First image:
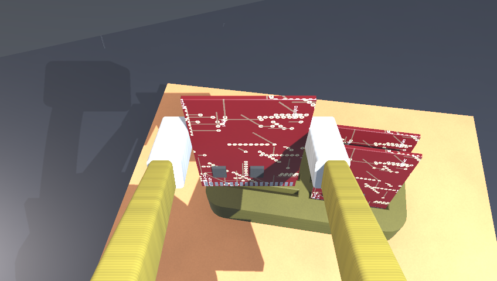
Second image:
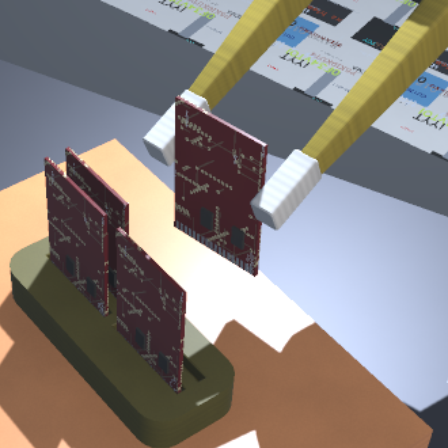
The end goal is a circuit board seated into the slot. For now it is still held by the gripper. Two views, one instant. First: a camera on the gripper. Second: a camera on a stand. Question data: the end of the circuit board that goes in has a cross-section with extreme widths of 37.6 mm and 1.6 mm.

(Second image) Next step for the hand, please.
Roll the circuit board 10 degrees clockwise, as seen from its back end. Move the circuit board 14.6 mm to the left and 10.3 mm toward the viewer. Then guide it straight in.
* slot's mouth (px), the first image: (260, 187)
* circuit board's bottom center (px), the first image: (248, 184)
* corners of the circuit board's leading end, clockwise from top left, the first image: (202, 182), (294, 182), (294, 186), (202, 186)
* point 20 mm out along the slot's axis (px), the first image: (259, 169)
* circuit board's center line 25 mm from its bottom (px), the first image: (248, 153)
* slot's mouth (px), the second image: (168, 345)
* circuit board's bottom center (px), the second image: (215, 250)
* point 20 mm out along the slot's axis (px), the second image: (170, 308)
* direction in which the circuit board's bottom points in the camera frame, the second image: [0.01, 0.69, 0.73]
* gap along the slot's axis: 40.2 mm
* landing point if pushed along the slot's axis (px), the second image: (208, 326)
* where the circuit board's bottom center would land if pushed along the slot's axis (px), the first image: (251, 219)

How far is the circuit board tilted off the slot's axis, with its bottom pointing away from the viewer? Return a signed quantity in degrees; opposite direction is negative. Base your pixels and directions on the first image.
1
